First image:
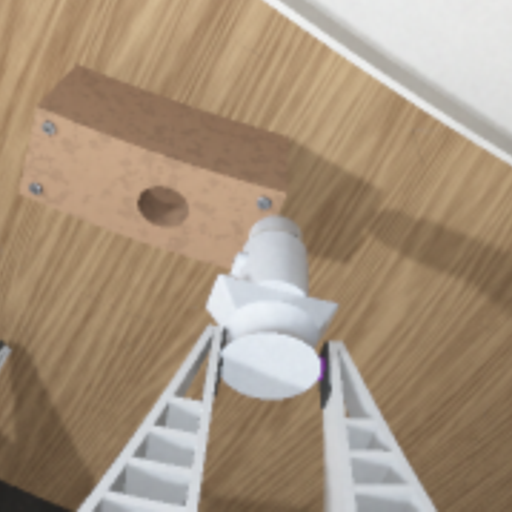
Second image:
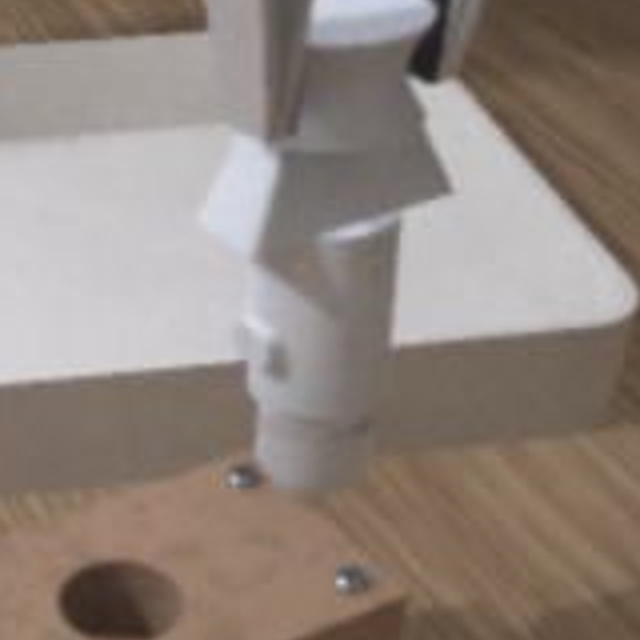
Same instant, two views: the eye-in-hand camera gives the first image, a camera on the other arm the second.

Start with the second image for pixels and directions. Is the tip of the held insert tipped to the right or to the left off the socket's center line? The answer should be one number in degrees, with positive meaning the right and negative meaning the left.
4.1
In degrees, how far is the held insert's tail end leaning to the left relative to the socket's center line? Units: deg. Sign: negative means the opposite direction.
4.1
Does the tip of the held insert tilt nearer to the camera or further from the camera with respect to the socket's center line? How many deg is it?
nearer, 3.2°
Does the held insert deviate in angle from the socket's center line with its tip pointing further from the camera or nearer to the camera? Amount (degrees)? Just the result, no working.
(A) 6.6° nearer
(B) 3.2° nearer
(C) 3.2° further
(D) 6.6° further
B
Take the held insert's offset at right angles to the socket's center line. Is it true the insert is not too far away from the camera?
No
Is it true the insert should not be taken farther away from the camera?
Yes
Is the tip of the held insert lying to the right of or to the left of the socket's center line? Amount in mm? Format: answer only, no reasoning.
right, 24.1 mm
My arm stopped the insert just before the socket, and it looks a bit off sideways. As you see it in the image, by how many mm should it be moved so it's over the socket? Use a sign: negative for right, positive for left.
+24.1 mm
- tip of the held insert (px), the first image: (276, 232)
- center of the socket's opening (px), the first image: (163, 207)
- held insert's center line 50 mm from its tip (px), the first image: (271, 332)
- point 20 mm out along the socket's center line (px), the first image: (150, 243)
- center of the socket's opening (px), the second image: (120, 601)
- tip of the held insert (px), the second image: (312, 469)
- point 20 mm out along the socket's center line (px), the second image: (125, 480)
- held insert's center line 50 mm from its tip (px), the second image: (330, 124)
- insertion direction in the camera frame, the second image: [-0.01, 0.74, 0.67]
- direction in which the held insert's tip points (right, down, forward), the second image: [0.05, 0.78, 0.62]
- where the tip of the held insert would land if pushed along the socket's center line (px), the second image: (308, 494)
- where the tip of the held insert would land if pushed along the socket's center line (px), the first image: (276, 224)
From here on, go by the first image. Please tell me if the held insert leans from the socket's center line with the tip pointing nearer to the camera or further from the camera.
further
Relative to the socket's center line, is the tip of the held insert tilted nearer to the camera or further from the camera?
further
